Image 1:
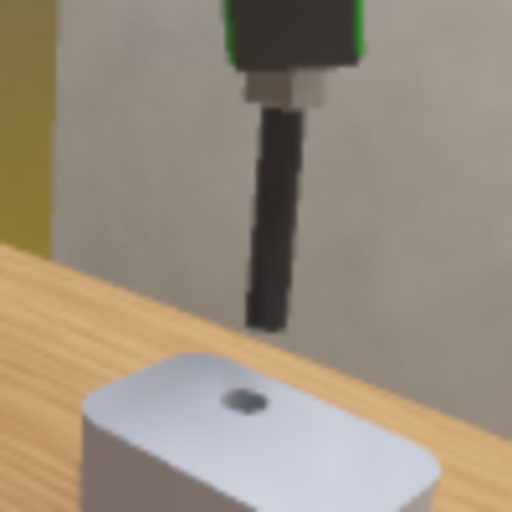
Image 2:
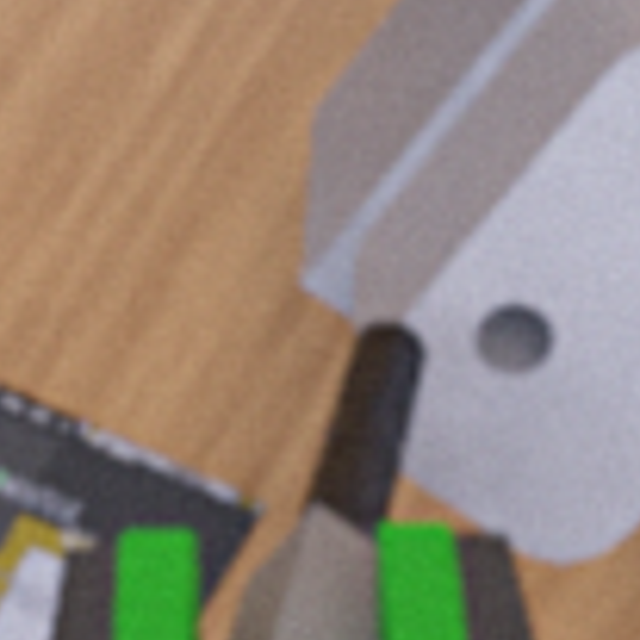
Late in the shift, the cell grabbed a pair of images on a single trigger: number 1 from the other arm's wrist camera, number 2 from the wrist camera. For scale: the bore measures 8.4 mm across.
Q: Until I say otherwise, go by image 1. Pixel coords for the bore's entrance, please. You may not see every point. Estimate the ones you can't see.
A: x=244, y=401

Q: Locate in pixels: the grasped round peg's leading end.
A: x=265, y=325

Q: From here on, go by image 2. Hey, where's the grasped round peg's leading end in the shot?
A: x=389, y=353

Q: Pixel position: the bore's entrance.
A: x=514, y=339

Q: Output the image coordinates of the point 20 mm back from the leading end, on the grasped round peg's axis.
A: x=361, y=454

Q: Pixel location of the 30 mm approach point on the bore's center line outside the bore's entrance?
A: x=537, y=482

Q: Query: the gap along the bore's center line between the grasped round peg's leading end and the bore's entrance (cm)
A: 0.87

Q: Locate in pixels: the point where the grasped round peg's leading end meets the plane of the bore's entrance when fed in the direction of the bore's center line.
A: x=387, y=316

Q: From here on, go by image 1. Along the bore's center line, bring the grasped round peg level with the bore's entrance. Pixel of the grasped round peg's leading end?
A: x=260, y=368

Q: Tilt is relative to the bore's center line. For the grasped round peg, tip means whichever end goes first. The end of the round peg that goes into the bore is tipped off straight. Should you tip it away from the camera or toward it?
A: away

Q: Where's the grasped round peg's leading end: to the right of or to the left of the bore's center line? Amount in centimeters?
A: 0.22 cm right

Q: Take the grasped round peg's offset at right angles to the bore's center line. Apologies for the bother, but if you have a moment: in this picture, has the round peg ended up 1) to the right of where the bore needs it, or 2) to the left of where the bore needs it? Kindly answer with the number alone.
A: 1

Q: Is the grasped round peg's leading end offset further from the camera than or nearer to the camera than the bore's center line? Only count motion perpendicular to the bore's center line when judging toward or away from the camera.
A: further

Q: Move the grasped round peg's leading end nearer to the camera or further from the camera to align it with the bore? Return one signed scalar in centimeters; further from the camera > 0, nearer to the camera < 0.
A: -1.32

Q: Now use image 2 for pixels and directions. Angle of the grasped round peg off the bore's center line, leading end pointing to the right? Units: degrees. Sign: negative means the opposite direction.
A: 8

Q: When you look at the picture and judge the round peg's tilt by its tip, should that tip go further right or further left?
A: The tip should go further left.
